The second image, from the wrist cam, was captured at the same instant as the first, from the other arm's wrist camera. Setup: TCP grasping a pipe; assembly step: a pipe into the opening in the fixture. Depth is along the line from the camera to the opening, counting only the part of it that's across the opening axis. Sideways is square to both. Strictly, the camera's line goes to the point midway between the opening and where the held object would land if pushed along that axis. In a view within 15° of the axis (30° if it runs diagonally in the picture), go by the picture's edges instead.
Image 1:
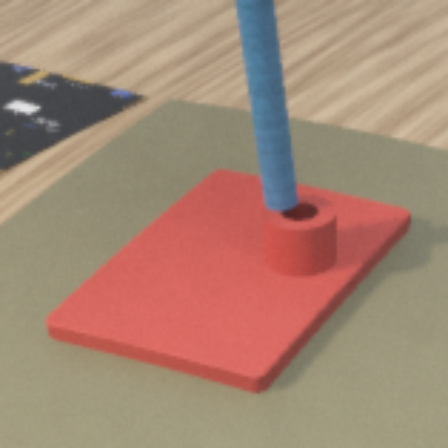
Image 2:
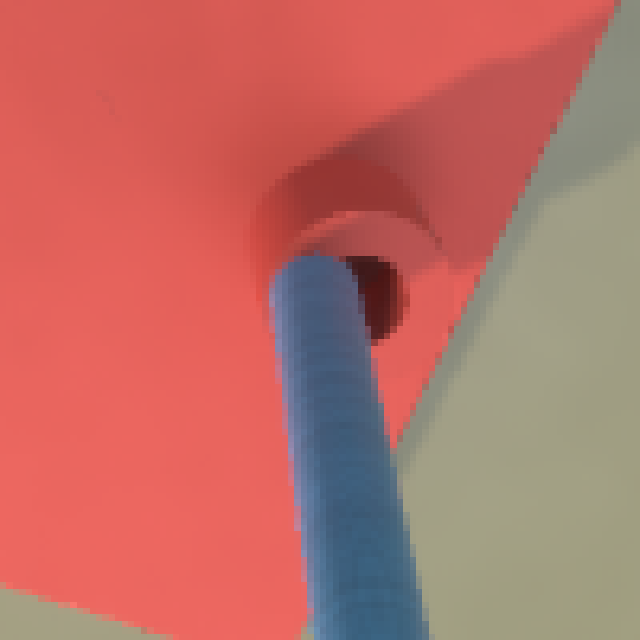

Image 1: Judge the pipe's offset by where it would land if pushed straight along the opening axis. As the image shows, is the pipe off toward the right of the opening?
No
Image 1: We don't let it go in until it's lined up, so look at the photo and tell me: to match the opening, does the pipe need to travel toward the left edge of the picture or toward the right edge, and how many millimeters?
Toward the right edge, 5.0 mm
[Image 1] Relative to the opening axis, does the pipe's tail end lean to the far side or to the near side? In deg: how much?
near side, 1 deg
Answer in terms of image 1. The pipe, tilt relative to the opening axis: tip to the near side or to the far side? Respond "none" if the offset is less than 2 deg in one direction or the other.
none
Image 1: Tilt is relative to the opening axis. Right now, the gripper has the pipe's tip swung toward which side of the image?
Right
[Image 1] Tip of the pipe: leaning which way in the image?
Right
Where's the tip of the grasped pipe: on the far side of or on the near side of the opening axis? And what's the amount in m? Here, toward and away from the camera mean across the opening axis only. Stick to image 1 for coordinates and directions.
far side, 0.0024 m
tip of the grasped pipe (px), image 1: [281, 202]
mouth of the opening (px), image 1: [299, 211]
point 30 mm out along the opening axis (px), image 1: [296, 120]
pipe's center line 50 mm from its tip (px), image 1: [260, 48]
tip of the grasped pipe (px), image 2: [313, 295]
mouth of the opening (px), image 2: [359, 301]
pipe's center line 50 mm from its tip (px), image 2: [354, 539]
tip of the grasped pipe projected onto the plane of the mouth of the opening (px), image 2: [311, 287]
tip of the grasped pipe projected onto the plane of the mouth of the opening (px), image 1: [281, 208]
